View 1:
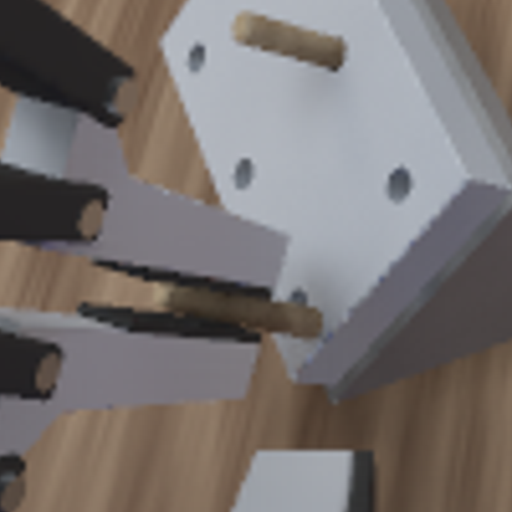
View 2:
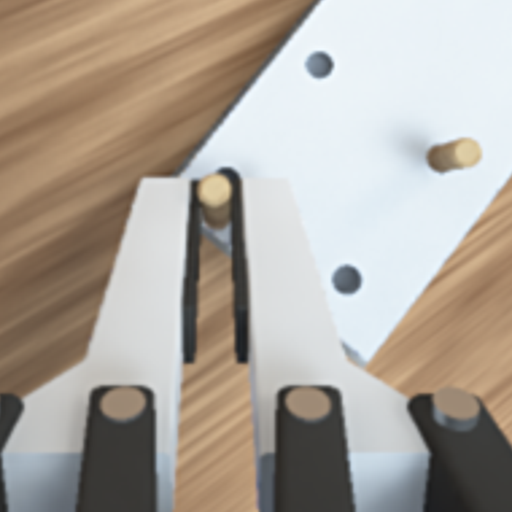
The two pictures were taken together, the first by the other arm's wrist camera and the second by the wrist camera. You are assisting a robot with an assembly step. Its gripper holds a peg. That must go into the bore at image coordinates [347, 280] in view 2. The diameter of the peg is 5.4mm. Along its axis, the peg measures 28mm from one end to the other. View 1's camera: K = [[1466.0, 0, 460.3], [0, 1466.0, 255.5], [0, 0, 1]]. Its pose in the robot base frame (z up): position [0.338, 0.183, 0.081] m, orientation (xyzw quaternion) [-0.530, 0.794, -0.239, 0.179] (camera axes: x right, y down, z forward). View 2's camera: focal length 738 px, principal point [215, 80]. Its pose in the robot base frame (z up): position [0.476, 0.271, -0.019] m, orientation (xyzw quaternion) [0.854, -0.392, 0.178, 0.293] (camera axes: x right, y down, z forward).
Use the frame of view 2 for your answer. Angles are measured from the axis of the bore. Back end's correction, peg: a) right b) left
b

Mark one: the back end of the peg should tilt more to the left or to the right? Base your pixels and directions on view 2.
left
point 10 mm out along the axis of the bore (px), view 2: [352, 286]
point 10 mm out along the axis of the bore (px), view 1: [349, 174]
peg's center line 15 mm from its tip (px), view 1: [233, 307]
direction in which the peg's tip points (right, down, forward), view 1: [0.82, 0.21, 0.53]
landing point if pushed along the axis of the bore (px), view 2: [217, 217]

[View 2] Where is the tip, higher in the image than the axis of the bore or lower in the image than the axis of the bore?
higher

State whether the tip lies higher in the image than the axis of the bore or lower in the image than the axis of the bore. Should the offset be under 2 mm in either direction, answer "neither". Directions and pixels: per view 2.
higher
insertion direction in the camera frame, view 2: [0.08, 0.16, 0.98]
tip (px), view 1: [316, 325]

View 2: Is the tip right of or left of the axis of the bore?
left

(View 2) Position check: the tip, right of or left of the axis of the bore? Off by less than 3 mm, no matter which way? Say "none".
left

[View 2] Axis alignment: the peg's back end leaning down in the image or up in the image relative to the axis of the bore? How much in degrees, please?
11 deg up
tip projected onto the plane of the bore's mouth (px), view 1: [319, 325]
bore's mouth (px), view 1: [399, 185]
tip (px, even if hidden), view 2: [217, 217]

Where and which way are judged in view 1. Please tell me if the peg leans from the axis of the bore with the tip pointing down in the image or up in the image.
down
